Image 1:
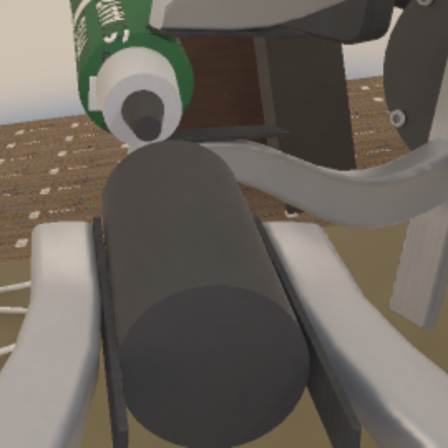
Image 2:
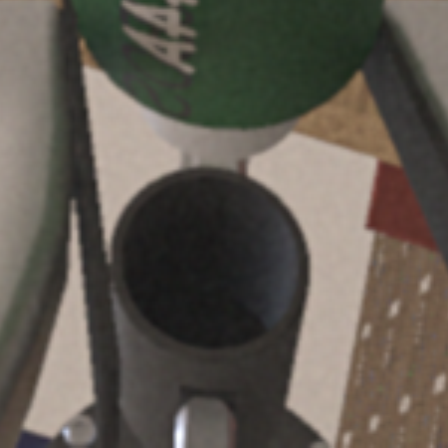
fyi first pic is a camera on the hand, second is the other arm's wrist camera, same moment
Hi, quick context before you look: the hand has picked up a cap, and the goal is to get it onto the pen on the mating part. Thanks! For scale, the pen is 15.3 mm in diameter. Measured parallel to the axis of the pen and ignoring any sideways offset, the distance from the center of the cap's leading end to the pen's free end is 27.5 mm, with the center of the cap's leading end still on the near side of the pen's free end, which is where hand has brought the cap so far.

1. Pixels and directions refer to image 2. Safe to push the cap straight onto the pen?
Yes. It's lined up and straight, so slide it straight on.

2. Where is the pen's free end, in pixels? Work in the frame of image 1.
[147, 129]

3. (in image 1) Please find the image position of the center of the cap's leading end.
[170, 203]

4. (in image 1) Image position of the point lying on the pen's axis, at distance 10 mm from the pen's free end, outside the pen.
[154, 152]

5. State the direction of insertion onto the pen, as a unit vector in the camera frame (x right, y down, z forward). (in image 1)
[0.00, -0.29, 0.96]

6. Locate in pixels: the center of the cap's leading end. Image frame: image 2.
[209, 260]

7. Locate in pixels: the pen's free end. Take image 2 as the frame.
[216, 128]

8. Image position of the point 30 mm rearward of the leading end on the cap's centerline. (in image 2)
[202, 361]

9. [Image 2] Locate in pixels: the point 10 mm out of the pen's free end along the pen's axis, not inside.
[213, 179]

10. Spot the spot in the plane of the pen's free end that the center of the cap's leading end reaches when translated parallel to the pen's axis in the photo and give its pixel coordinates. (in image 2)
[216, 133]

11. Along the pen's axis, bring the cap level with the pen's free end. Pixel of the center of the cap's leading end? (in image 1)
[150, 129]

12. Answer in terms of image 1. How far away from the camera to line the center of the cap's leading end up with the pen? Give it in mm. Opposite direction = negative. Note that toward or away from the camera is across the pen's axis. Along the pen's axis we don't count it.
-0.1
